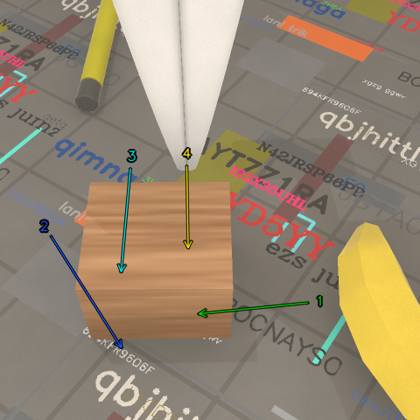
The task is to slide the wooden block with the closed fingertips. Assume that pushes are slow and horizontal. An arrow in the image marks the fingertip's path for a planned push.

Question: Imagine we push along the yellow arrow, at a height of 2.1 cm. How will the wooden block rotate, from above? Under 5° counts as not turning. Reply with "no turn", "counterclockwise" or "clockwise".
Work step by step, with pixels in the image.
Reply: The push goes from [186, 165] to [188, 248].
In the image, it goes mostly down.
The center of mass is at [160, 260].
The push's line passes right of the center of mass.
Pushing down, right of the center of mass, turns it clockwise.
Answer: clockwise
